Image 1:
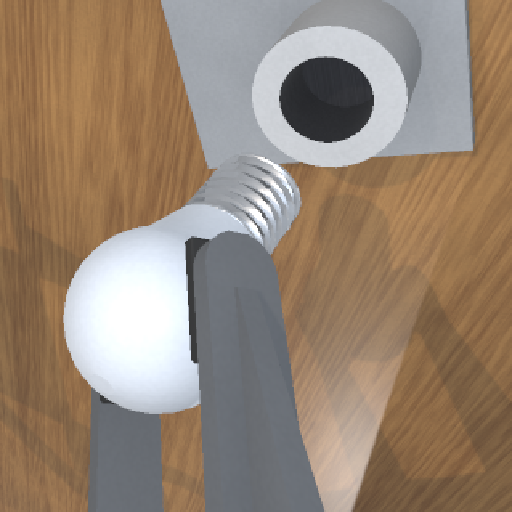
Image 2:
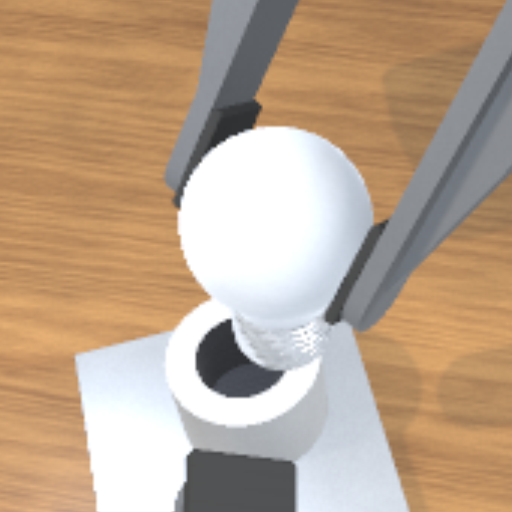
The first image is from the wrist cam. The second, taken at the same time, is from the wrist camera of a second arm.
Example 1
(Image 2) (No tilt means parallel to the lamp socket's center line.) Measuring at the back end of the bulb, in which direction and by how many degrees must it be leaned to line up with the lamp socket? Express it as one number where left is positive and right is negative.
+3°
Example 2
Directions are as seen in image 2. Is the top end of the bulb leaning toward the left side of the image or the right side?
Right side
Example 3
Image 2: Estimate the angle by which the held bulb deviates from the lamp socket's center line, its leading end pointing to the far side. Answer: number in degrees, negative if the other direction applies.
+9
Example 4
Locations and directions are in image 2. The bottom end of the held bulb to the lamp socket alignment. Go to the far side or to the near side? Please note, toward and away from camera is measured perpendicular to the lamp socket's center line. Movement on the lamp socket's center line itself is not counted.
Far side
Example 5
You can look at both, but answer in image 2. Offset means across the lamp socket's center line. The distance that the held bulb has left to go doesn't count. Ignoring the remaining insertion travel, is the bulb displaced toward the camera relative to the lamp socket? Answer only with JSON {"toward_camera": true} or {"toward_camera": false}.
{"toward_camera": true}
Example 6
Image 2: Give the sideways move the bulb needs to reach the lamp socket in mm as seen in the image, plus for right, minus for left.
-8 mm
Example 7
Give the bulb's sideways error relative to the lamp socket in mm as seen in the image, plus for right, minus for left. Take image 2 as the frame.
+8 mm
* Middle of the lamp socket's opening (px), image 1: x=325, y=101
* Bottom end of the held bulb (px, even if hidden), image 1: x=259, y=190
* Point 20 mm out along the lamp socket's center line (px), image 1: x=296, y=150
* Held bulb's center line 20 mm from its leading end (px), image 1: x=205, y=257
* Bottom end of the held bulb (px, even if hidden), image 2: x=283, y=326
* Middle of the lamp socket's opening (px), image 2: x=242, y=356
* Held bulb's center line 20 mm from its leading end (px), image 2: x=279, y=271
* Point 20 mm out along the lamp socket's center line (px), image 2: x=227, y=295
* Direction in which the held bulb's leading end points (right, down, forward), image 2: [0.02, 0.48, 0.88]
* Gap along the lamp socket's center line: 0.019 m
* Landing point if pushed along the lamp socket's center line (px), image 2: x=294, y=384
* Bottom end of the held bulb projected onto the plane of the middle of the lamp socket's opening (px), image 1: x=288, y=141
